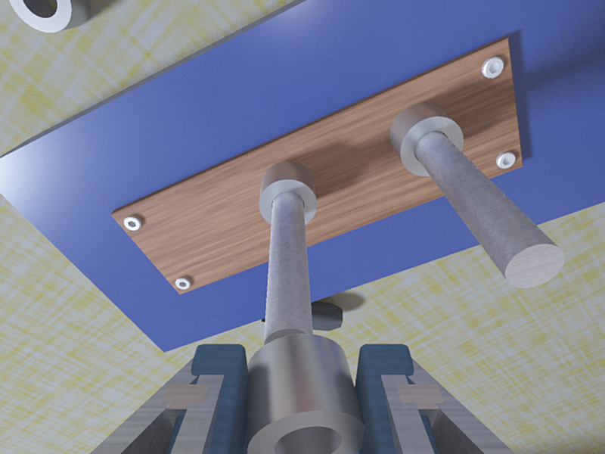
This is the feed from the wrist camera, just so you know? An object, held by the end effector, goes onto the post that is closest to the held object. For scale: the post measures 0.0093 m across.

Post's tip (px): [288, 345]
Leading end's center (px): [297, 366]
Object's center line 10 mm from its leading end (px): [305, 423]
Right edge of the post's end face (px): [313, 345]
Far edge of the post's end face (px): [289, 361]
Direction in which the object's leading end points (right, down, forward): [-0.13, -0.54, 0.83]
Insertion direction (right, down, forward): [-0.03, -0.55, 0.83]
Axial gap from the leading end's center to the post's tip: 4.9 mm
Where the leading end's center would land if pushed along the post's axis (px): [296, 344]
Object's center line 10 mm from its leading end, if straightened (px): [298, 424]
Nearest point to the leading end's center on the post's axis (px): [289, 368]

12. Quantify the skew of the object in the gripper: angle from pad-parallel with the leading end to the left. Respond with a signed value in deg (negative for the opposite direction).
8

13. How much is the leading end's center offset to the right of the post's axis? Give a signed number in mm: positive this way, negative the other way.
1.4

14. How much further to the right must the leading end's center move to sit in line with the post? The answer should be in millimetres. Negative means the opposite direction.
-1.4

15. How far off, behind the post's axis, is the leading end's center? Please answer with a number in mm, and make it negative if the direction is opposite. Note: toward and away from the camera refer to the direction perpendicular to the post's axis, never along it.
-0.5
